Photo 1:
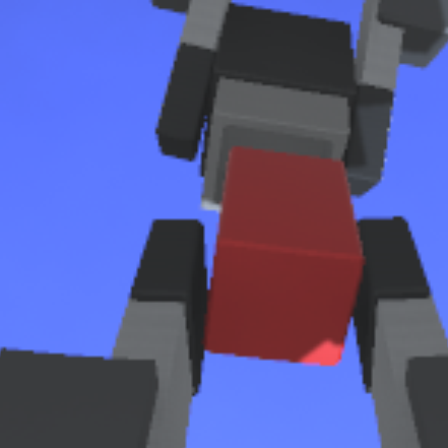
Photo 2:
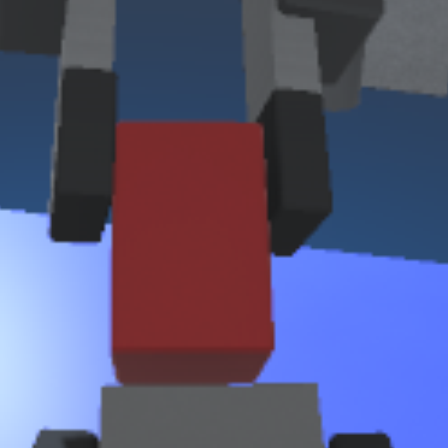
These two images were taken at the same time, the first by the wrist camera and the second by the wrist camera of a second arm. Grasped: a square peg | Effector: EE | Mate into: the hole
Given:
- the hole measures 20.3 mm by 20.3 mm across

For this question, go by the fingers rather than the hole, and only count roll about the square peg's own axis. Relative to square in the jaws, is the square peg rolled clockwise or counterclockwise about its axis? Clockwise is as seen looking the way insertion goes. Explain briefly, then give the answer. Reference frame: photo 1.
Across its tip, its midline runs from x=226, y=195 to x=332, y=209
Square in the fingers, that would run from x=226, y=202 to x=333, y=201
So it's rolled about 9° clockwise
=> Clockwise
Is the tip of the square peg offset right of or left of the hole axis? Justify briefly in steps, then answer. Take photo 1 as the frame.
Tip at x=279, y=202, hole at x=271, y=174
Gap along the axis ≈ 8.1 mm
Pushed straight in, it lands at x=281, y=173
Its miss has a component of 10.1 px right
Scale that way ≈ 5.36 px/mm
Offset = 10.1 / 5.36 = 1.9 mm
=> Right
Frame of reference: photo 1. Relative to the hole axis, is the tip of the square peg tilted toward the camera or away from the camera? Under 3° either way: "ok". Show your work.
Tip at x=279, y=202
30 mm back along its center line: x=280, y=302
If it were straight, that would be at x=272, y=341
The difference has a component of 32.6 px toward the camera
At about 4.02 px/mm, that's 32.6 / 4.02 = 8.1 mm
Its tail end leans asin(8.1 / 30) = 16° that way, so its tip points away from the camera
=> Away
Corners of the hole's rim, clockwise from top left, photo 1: x=223, y=123, x=335, y=141, x=314, y=219, x=211, y=203
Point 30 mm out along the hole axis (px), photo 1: x=262, y=300
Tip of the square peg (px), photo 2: x=189, y=369
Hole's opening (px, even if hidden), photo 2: x=205, y=427
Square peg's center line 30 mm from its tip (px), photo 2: x=186, y=163
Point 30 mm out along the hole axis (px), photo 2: x=197, y=239
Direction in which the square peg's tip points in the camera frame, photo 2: [0.04, 0.90, -0.43]
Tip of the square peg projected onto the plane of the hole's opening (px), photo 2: x=191, y=425
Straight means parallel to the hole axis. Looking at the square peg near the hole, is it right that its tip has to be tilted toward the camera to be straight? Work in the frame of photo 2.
Yes
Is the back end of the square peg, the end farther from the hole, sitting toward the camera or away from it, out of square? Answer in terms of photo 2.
Toward the camera
